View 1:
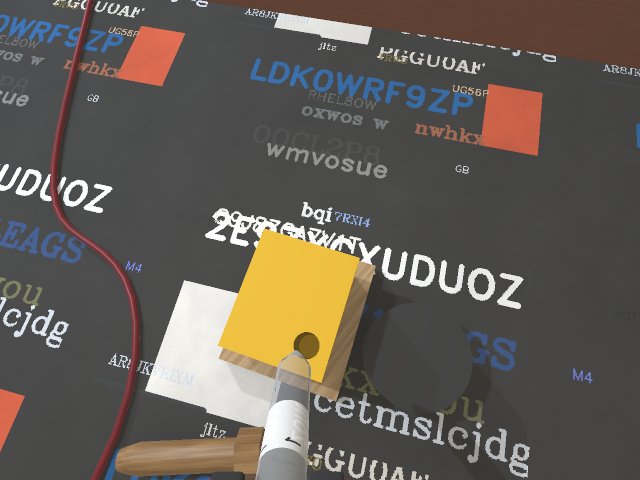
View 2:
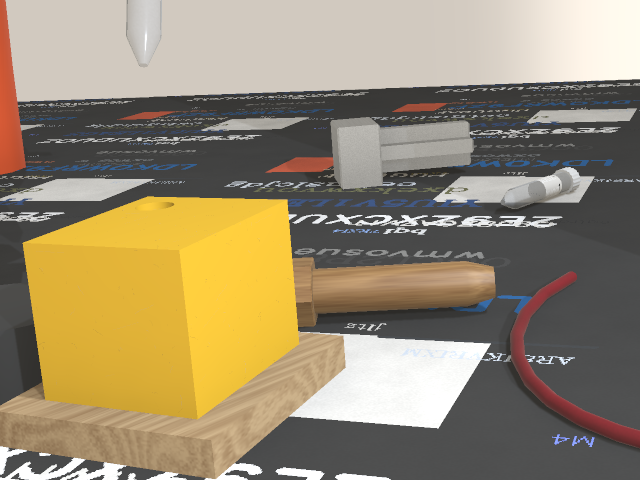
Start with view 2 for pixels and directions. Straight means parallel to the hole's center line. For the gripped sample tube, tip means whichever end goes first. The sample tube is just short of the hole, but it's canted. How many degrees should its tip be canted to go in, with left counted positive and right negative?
-7°

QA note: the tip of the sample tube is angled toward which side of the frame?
Left

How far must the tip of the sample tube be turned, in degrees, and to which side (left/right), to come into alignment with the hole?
7 degrees, right

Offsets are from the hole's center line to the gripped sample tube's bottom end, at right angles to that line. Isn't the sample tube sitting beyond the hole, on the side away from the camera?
Yes

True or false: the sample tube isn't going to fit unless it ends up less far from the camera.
True

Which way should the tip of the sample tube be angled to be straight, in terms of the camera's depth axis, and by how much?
Away from the camera, 30°

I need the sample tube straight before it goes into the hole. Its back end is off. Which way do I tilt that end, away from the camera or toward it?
Toward the camera.

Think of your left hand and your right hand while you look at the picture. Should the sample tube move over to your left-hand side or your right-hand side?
It should move over to the left-hand side.

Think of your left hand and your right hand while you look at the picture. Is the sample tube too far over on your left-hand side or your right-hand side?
It's too far over on the right-hand side.

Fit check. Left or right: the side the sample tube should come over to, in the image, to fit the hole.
Left
